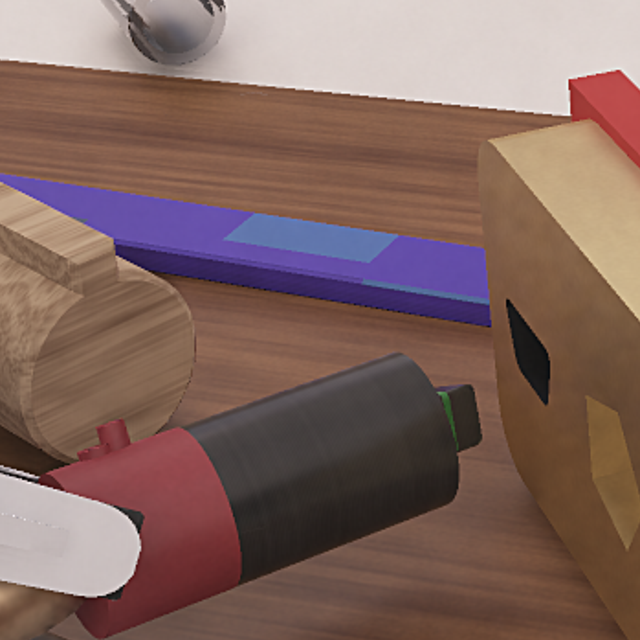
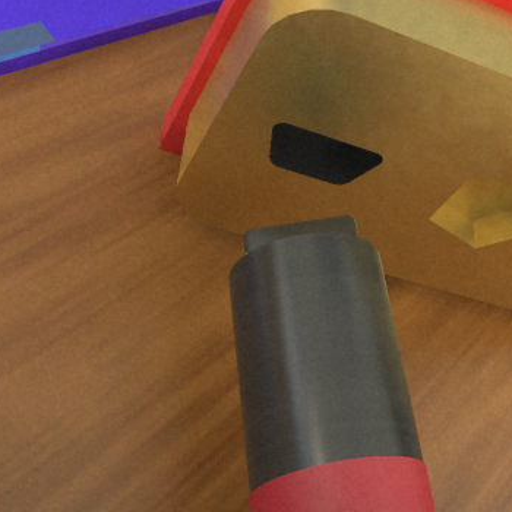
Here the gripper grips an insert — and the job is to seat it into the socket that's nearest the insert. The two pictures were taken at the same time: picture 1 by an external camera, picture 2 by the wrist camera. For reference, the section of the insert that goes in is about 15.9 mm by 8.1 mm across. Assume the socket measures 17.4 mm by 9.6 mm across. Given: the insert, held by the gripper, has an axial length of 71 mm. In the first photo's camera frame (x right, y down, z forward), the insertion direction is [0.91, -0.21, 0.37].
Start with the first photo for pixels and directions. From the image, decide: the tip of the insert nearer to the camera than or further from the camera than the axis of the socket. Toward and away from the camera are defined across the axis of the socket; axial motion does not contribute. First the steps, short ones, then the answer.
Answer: The first photo: leading end at (457,414), socket at (529,355)
The second photo: leading end at (299,235), socket at (319,157)
Let g be the gap along the axis, d the offset away from the first photo's camera, and s the offset downward in the first photo
s ≈ 5.1 mm
In the first photo it looks 10.6 mm out along the axis: 0.97 g + 0.25 d = 10.6
In the second photo it looks -2.4 mm across the axis (right is positive): -0.99 d + 0.13 s = -2.4
Solving: g = 10.1 mm, d = 3.1 mm
Answer: further
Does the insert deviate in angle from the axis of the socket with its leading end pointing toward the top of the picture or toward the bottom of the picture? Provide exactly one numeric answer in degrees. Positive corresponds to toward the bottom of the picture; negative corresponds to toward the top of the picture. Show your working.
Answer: Leading end at (457,414)
30 mm back along its center line: (241,494)
If it were straight, that would be at (225,472)
The difference has a component of 24.9 px toward the bottom of the picture
At about 8.16 px/mm, that's 24.9 / 8.16 = 3.1 mm
Its back end leans asin(3.1 / 30) = 6° that way, so its leading end points toward the top of the picture
Answer: -6
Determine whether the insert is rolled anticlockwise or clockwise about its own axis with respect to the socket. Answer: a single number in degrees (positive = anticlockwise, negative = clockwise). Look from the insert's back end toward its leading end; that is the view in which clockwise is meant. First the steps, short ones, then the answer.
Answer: Across its leading end, its midline runs from (448,386) to (466,443)
Matched to the socket, that would run from (455,388) to (460,440)
So it's rolled about 27° anticlockwise
Answer: 27
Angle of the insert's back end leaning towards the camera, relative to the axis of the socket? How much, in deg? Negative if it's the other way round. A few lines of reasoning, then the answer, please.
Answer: If it were straight, the insert would be seen about 77° from end-on
It's seen about 68° from end-on
Its back end leans 77 - 68 = 9° nearer to the camera, so its leading end points further from the camera
Answer: 9
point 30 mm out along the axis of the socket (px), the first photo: (300,410)
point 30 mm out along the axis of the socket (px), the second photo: (312,343)
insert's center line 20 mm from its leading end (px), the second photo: (320,367)
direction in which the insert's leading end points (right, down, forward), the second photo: [-0.18, -0.81, 0.55]
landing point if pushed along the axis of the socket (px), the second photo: (302,180)
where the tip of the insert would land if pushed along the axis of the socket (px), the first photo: (533,395)
